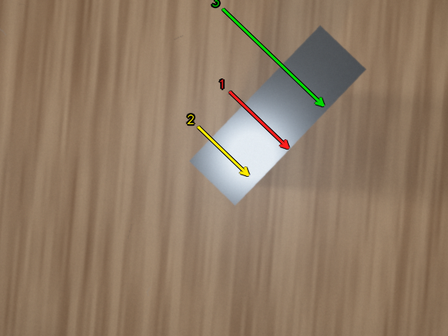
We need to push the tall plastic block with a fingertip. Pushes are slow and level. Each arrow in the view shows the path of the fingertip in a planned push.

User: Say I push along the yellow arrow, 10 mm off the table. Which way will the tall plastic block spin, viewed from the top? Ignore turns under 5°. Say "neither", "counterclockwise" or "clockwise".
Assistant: counterclockwise
